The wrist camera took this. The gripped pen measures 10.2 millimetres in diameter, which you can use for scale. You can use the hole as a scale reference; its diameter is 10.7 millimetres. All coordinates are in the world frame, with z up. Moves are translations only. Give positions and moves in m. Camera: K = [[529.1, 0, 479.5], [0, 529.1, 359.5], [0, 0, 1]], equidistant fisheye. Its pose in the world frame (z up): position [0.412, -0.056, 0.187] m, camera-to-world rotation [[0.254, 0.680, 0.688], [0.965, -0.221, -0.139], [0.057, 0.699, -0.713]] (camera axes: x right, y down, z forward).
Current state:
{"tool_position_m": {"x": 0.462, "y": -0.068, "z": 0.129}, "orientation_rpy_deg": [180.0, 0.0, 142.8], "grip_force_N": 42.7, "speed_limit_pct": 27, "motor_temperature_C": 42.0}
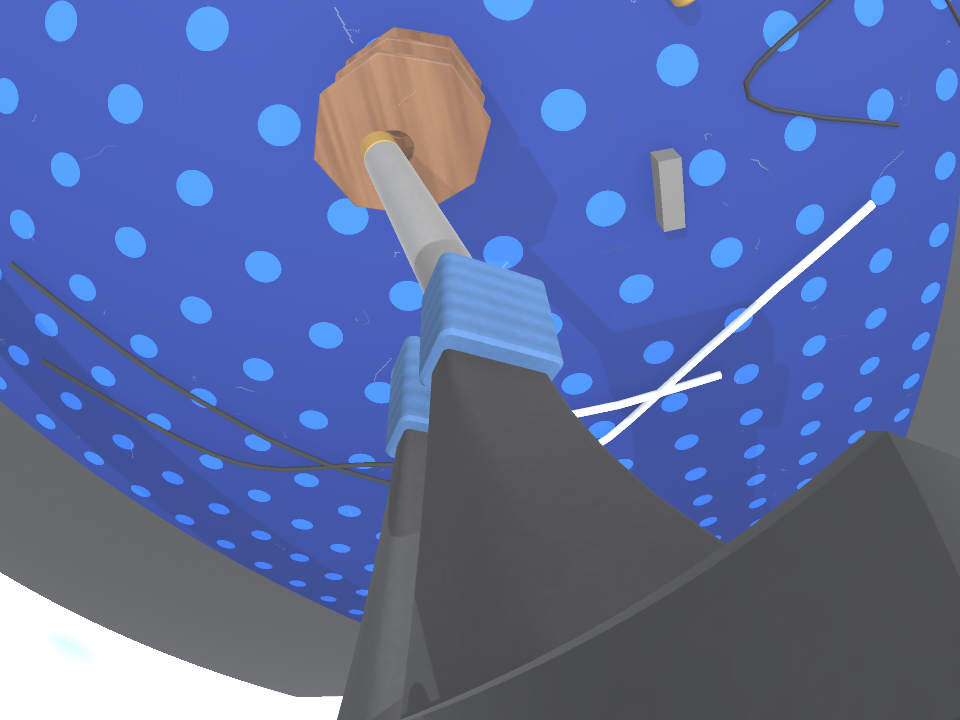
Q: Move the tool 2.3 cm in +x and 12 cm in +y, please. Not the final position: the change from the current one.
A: {"x": 0.023, "y": 0.120, "z": 0.000}
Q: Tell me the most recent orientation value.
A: [180.0, 0.0, 142.8]
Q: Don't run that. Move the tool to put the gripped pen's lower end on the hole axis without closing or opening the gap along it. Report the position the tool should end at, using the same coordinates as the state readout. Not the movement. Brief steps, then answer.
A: Now at {"x": 0.462, "y": -0.068, "z": 0.129}
Move by {"x": 0.002, "y": 0.004, "z": 0.000}
x: 0.462 + 0.002 = 0.464
y: -0.068 + 0.004 = -0.064
z: 0.129 + 0.000 = 0.129
Final answer: {"x": 0.464, "y": -0.064, "z": 0.129}
